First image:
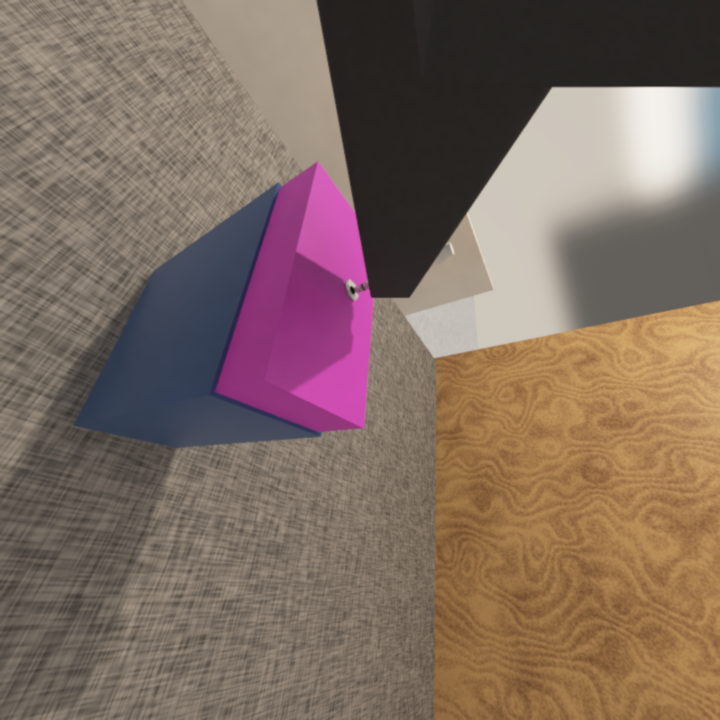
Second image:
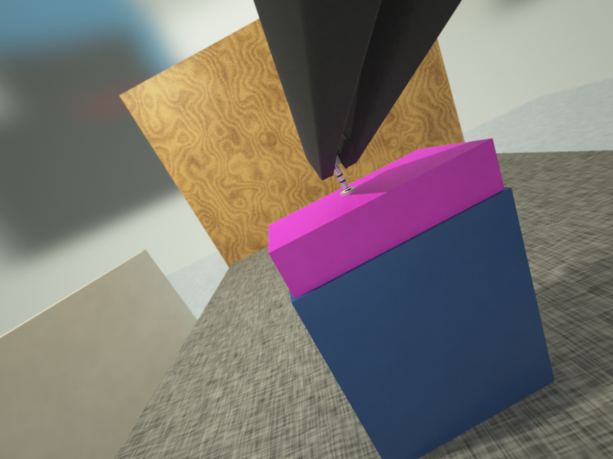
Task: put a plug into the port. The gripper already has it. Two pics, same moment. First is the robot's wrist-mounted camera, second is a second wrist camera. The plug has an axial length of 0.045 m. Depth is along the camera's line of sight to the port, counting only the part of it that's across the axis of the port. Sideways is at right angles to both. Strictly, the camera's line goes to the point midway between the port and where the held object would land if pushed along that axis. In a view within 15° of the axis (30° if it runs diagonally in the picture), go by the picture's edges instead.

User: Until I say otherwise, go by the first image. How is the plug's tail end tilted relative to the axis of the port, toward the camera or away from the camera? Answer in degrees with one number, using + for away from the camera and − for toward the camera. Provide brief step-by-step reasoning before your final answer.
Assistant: If it were straight, the plug would be seen about 62° from end-on
It's seen about 65° from end-on
Its tail end leans 65 - 62 = 3° away from the camera, so its tip points toward the camera
Answer: 3
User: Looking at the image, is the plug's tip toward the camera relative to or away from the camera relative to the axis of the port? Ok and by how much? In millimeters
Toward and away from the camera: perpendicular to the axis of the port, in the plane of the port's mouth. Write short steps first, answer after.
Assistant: The first image: tip at x=355, y=290, port at x=352, y=290
The second image: tip at x=346, y=188, port at x=347, y=190
Let g be the gap along the axis, d the offset away from the first image's camera, and s the offset downward in the first image
s ≈ 0.6 mm
In the first image it looks 1.3 mm out along the axis: 0.88 g + 0.48 d = 1.3
In the second image it looks -0.3 mm across the axis (right is positive): -0.88 d + 0.47 s = -0.3
Solving: g = 1.1 mm, d = 0.7 mm
Answer: 0.7 mm away
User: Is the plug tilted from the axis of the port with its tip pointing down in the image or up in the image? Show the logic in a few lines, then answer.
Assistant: Tip at x=355, y=290
30 mm back along its center line: x=416, y=264
If it were straight, that would be at x=416, y=267
The difference has a component of 3.4 px up in the image
At about 2.52 px/mm, that's 3.4 / 2.52 = 1.3 mm
Its tail end leans asin(1.3 / 30) = 2° that way, so its tip points down in the image
Answer: Down
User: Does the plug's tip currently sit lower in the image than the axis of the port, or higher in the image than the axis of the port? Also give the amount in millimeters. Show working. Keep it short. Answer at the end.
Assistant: Tip at x=355, y=290, port at x=352, y=290
Gap along the axis ≈ 1.1 mm
Pushed straight in, it lands at x=353, y=291
Its miss has a component of 1.4 px down in the image
Scale that way ≈ 2.23 px/mm
Offset = 1.4 / 2.23 = 0.6 mm
Answer: 0.6 mm lower
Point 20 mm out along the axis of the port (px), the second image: x=333, y=156
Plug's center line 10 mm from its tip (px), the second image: x=338, y=172
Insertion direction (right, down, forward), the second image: [0.43, 0.86, 0.27]
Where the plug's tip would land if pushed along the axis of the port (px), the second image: x=347, y=190
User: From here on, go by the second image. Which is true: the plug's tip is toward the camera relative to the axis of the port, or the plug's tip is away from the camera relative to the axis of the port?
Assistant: Away
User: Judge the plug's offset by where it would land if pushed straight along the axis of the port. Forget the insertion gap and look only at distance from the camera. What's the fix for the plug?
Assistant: Move it toward the camera.
